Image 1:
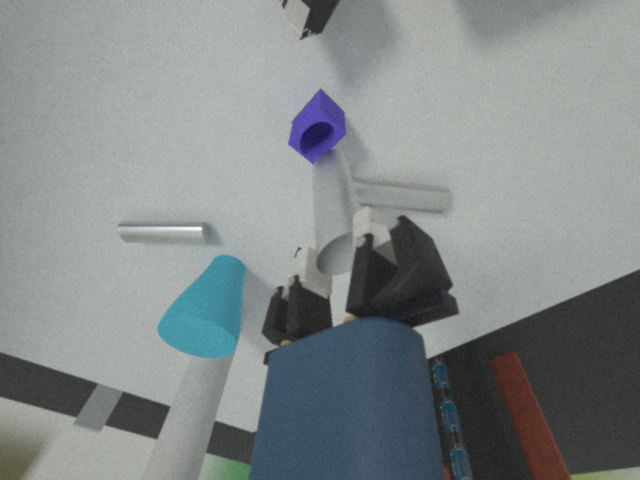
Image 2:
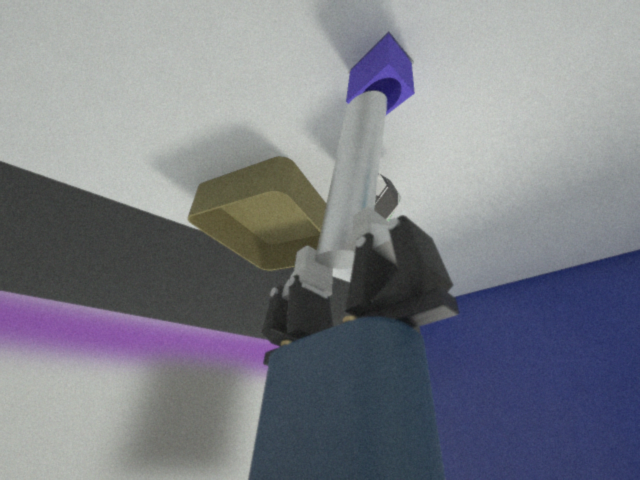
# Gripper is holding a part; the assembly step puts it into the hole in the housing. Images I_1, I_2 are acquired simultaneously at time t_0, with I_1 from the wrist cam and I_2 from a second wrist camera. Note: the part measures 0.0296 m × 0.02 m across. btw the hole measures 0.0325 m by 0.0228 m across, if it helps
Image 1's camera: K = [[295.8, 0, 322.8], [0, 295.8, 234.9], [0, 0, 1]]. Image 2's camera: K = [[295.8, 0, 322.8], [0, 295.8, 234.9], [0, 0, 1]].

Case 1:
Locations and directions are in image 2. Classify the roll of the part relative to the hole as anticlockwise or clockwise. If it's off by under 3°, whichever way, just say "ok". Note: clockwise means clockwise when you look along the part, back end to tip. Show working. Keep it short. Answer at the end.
Across its tip, its midline runs from (354, 98) to (376, 118)
Matched to the hole, that would run from (354, 98) to (375, 118)
So it's rolled about 0°
=> ok

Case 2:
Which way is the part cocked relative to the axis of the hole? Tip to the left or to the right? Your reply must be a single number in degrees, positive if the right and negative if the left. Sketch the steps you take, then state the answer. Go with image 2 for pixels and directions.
Tip at (365, 108)
50 mm back along its center line: (354, 172)
If it were straight, that would be at (361, 164)
The difference has a component of 7.2 px to the left
At about 1.88 px/mm, that's 7.2 / 1.88 = 3.8 mm
Its back end leans asin(3.8 / 50) = 4° that way, so its tip points to the right
=> 4

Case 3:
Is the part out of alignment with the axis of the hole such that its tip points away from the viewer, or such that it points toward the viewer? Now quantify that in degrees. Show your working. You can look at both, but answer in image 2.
Tip at (365, 108)
50 mm back along its center line: (354, 172)
If it were straight, that would be at (361, 164)
The difference has a component of 8.9 px away from the viewer
At about 1.4 px/mm, that's 8.9 / 1.4 = 6.4 mm
Its back end leans asin(6.4 / 50) = 7° that way, so its tip points toward the viewer
=> Toward, 7°

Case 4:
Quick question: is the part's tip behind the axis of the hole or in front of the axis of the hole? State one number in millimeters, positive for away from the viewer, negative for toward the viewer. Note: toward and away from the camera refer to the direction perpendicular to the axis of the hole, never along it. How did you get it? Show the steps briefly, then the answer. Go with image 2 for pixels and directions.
Image 2: tip at (365, 108), hole at (379, 98)
Image 1: tip at (328, 166), hole at (316, 139)
Let g be the gap along the axis, d the offset away from image 2's camera, and s the offset to the right in image 2
s ≈ -8.6 mm
In image 2 it looks 5.5 mm out along the axis: 0.51 g + 0.86 d + 0.03 s = 5.5
In image 1 it looks 17.9 mm out along the axis: 0.44 g - 0.89 d + 0.14 s = 17.9
Solving: g = 25.9 mm, d = -8.7 mm
=> -8.7
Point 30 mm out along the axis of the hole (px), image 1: (315, 158)
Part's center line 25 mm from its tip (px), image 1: (331, 181)
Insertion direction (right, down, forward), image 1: [0.01, -0.69, 0.72]
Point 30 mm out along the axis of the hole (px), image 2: (378, 124)
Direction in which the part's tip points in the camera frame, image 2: [0.18, -0.88, 0.43]
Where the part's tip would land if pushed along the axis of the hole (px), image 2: (367, 85)
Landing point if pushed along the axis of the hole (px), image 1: (328, 149)

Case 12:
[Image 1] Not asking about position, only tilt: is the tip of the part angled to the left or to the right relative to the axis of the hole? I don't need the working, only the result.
Left

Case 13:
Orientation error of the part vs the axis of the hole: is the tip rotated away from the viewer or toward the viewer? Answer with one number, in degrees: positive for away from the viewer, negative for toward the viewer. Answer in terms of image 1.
8

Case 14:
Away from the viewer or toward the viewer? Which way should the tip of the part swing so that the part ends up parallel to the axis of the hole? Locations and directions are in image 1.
Toward
